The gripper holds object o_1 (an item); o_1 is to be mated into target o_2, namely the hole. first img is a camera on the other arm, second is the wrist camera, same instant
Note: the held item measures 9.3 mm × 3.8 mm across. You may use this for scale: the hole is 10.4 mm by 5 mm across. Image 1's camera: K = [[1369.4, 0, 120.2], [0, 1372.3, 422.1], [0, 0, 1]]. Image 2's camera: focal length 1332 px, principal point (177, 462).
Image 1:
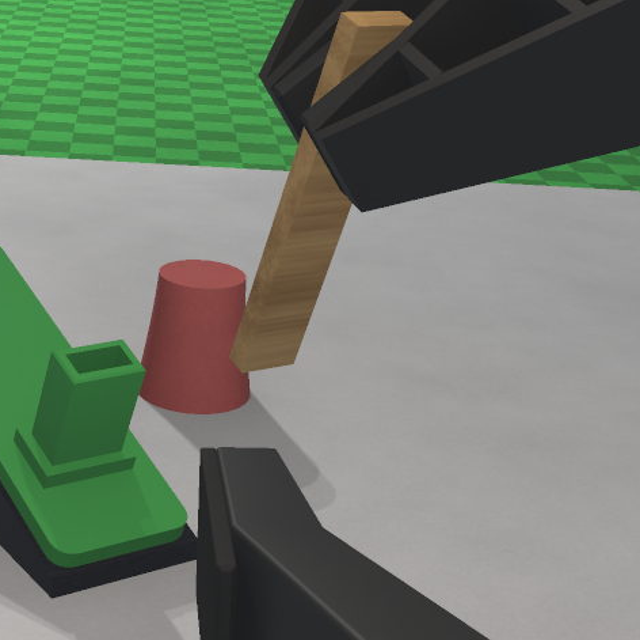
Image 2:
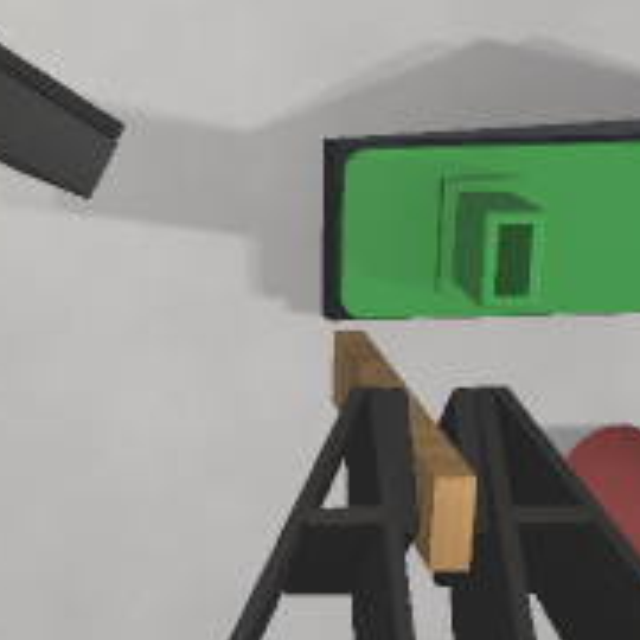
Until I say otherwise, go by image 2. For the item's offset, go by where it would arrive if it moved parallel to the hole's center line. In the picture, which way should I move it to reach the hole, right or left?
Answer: right

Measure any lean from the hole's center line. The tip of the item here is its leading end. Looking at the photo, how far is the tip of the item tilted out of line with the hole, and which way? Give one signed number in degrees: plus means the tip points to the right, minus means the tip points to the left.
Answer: -2°

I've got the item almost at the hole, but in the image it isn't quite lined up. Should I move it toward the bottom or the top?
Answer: top
